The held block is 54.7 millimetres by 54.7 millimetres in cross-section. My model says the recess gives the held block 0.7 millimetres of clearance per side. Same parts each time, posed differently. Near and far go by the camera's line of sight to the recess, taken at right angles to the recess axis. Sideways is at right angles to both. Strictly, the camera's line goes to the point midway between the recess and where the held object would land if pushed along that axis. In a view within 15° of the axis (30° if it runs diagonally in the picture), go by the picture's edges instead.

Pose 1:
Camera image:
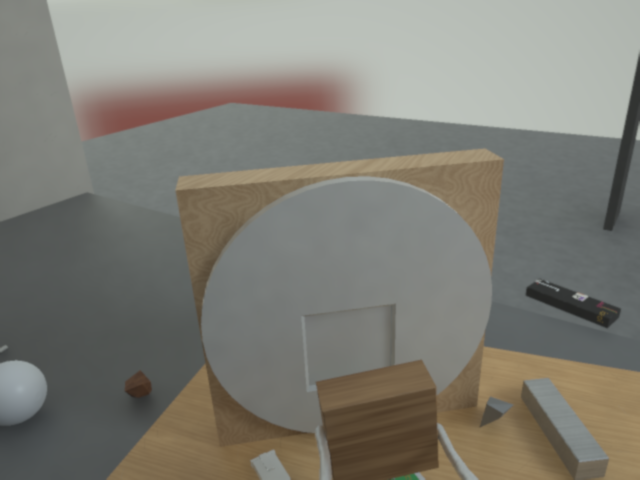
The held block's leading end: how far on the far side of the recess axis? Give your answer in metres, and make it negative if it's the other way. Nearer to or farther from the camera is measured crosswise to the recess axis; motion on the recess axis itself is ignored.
-0.0094
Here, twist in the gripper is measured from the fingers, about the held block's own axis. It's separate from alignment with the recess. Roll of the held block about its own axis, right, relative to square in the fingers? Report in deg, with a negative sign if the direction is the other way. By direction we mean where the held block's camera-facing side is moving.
-15
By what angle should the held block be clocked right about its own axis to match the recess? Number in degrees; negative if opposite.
+5
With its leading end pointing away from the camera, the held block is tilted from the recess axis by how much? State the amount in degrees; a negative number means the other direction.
0
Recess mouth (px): (350,349)

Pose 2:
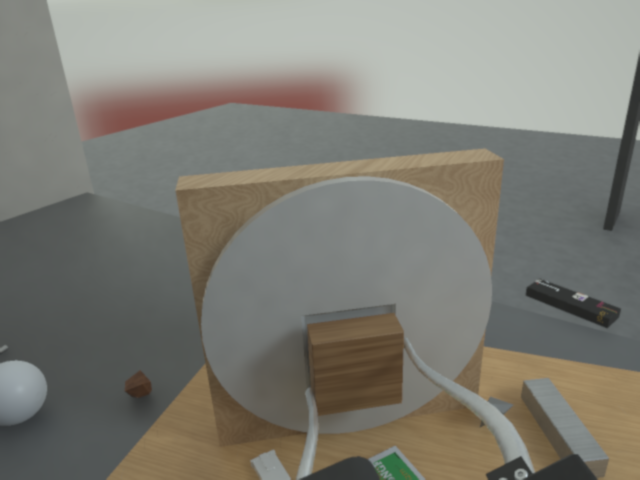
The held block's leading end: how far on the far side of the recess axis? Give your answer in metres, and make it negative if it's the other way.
-0.0001
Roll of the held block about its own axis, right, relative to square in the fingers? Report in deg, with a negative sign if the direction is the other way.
+25
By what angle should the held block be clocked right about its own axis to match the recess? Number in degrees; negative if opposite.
0
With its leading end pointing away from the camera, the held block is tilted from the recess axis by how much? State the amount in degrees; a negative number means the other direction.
0
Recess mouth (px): (350,349)

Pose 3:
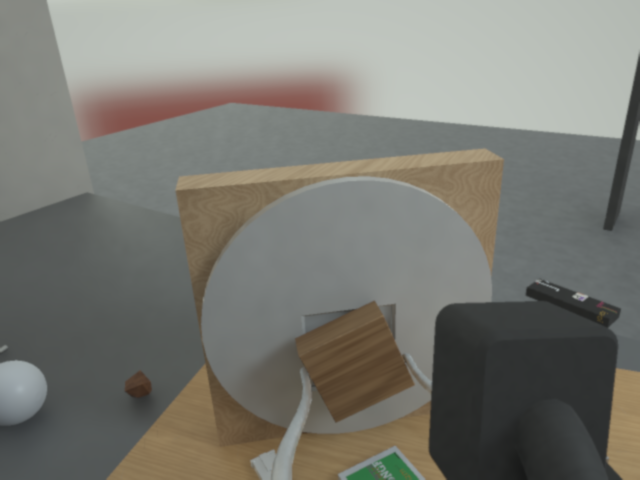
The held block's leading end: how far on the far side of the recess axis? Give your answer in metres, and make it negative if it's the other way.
-0.0003
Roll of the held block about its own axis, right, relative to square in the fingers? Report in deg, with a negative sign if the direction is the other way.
-21
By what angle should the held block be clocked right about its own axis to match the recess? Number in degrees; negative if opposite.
+21
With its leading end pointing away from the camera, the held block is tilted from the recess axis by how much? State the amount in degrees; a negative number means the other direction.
+6
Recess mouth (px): (350,349)

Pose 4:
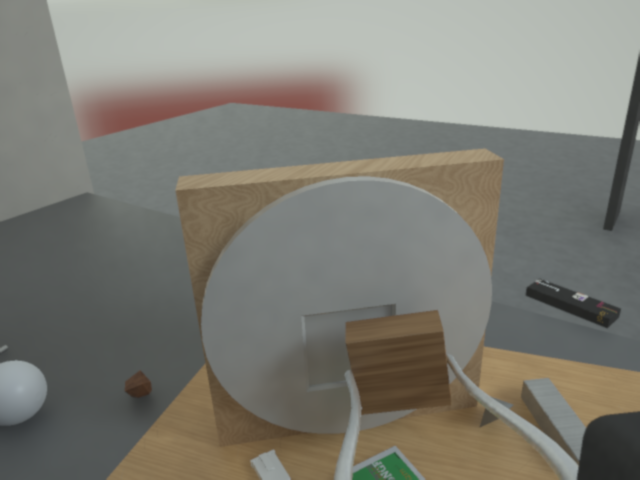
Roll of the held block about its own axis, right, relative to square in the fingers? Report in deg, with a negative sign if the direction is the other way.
-7
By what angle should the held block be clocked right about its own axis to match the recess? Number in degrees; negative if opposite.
+9
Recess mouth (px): (350,349)

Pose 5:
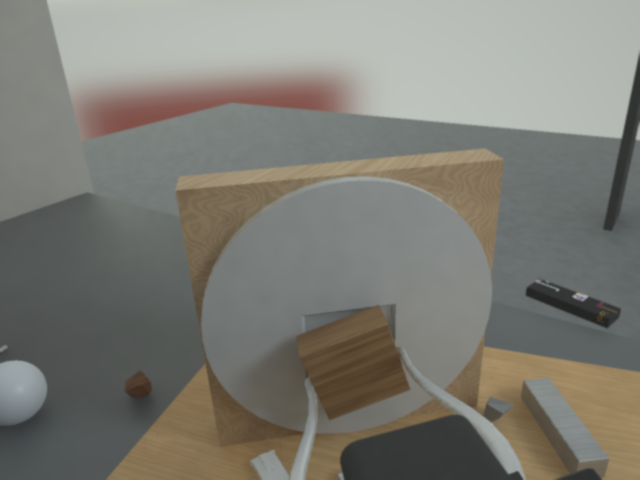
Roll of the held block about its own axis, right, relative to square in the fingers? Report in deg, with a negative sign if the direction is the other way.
-3
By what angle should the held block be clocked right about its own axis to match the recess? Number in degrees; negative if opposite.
+16
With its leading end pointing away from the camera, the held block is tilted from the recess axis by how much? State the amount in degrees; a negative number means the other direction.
0
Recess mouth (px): (350,349)

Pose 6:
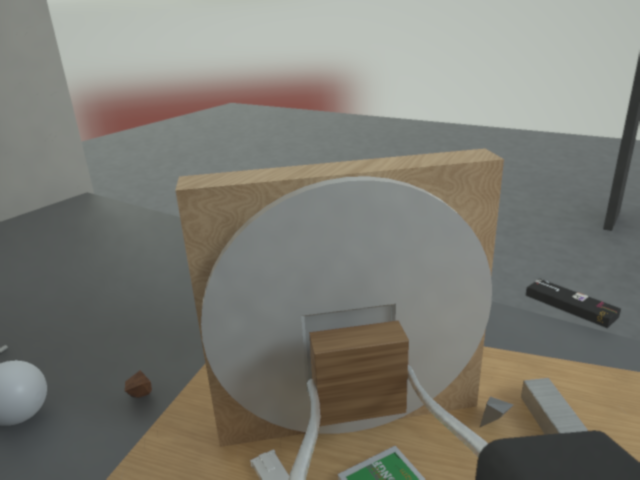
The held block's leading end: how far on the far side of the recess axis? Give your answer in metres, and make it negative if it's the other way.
0.0000
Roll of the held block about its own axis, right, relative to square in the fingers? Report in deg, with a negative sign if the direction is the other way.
0
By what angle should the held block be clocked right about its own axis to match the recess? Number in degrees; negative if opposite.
0
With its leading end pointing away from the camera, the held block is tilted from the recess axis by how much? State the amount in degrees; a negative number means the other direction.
0
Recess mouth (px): (350,349)

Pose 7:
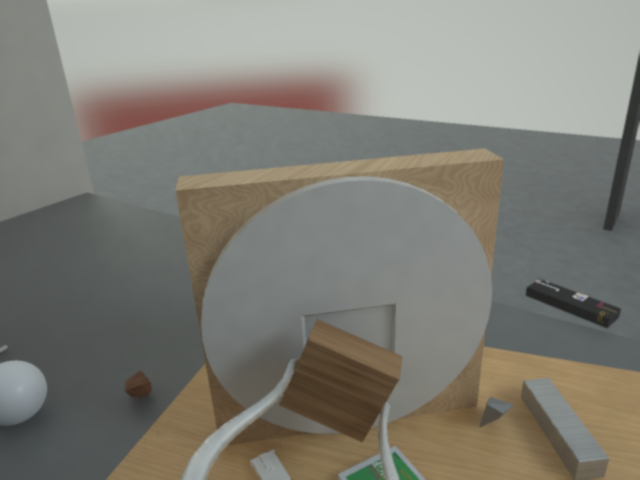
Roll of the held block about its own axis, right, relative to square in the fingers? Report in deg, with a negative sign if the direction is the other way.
-1
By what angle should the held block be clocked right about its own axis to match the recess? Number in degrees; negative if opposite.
-23
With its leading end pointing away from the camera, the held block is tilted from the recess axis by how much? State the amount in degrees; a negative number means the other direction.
+6
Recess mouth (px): (350,349)

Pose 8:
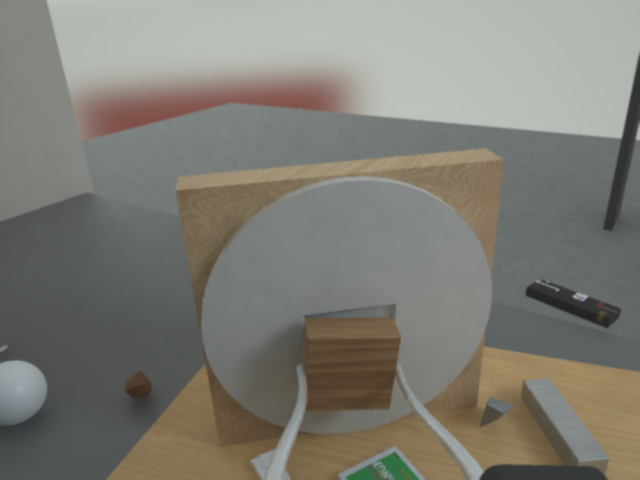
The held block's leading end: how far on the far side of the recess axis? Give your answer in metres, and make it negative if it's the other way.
-0.0021
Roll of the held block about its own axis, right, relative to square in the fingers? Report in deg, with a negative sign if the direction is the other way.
0
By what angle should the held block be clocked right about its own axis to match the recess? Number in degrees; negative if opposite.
-7
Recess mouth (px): (350,349)
